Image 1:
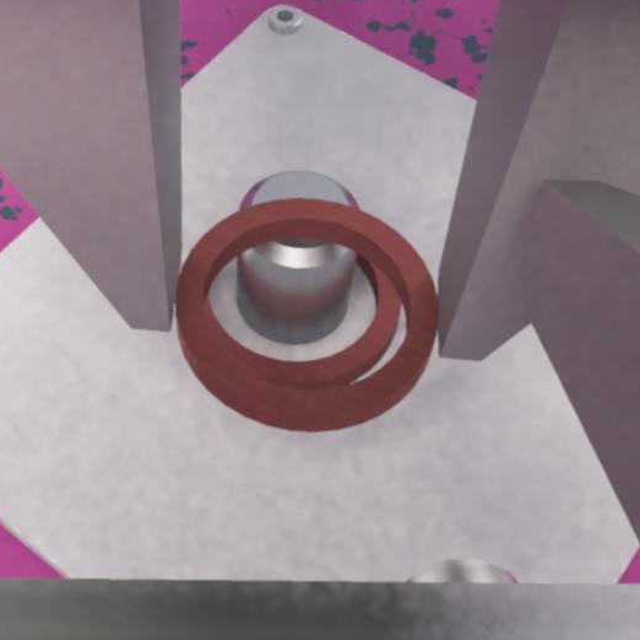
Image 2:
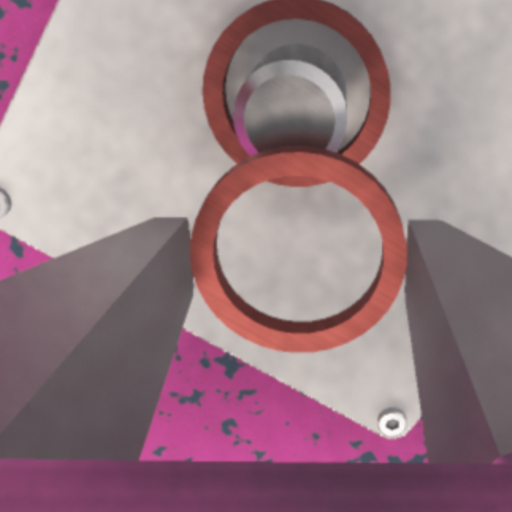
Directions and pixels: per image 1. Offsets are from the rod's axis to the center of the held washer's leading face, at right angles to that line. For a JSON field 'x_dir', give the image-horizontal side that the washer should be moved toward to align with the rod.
left

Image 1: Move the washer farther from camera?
Yes
